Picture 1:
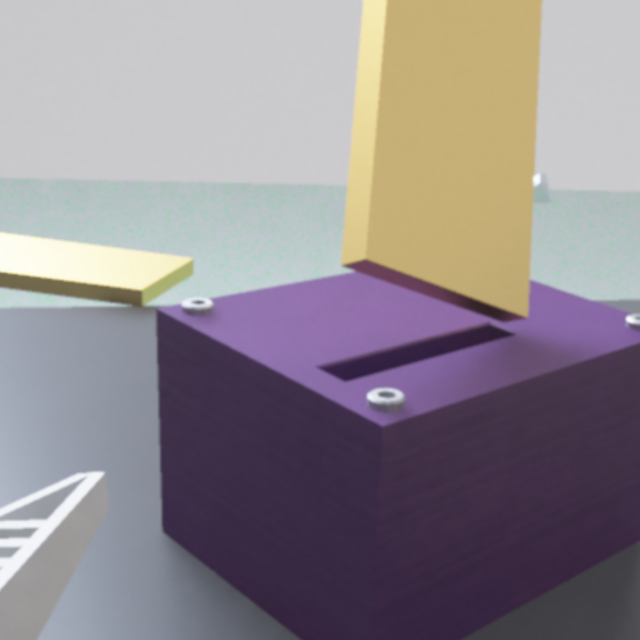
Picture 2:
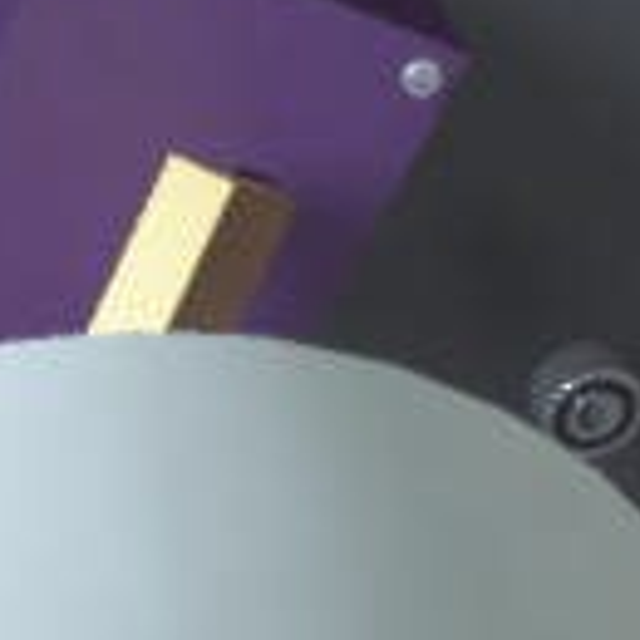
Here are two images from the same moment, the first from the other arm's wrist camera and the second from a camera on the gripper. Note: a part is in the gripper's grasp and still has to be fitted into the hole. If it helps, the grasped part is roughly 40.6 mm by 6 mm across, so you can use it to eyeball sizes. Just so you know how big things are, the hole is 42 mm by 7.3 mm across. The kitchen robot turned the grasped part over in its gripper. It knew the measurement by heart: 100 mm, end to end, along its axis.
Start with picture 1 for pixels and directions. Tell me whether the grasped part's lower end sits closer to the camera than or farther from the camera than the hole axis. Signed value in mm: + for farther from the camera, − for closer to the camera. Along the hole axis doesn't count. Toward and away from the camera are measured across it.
0.7

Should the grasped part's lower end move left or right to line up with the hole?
Left

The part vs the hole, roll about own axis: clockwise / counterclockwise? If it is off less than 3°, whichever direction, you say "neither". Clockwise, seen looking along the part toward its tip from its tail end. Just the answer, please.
neither

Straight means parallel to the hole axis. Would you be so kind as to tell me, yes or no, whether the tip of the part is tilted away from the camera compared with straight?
No

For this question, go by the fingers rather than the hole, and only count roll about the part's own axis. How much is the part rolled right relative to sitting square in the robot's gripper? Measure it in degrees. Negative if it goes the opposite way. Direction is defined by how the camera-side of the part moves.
-27

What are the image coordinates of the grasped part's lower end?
(440, 294)

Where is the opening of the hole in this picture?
(424, 348)

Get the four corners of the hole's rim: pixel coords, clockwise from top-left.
(317, 367), (490, 322), (518, 333), (345, 380)

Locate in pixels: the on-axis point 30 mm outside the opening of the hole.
(436, 180)

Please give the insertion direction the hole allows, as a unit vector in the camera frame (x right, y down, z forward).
[-0.08, 0.93, 0.36]

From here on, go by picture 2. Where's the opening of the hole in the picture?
(202, 287)

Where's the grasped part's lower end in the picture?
(220, 316)

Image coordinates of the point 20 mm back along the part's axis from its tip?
(205, 324)

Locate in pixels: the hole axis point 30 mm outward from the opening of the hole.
(223, 406)

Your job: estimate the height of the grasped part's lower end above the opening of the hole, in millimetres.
10.0

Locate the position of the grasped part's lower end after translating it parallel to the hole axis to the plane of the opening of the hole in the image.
(213, 278)

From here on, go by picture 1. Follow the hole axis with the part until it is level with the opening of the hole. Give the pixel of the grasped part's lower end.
(436, 348)
